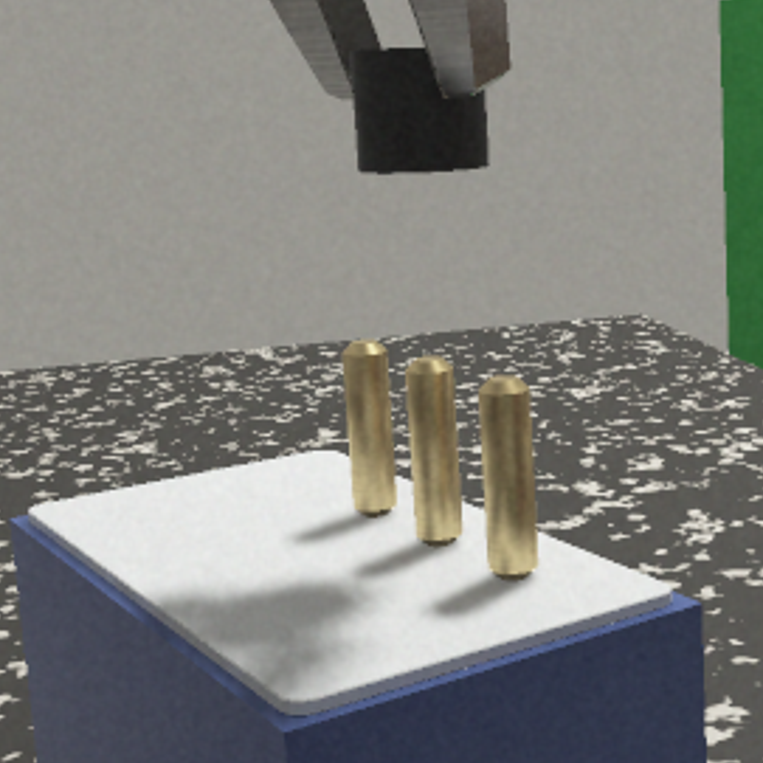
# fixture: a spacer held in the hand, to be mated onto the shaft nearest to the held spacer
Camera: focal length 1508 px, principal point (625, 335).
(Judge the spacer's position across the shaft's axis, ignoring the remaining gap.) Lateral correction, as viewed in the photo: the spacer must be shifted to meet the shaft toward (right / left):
Left
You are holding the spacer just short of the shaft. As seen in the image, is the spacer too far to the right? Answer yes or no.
Yes
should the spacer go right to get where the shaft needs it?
no
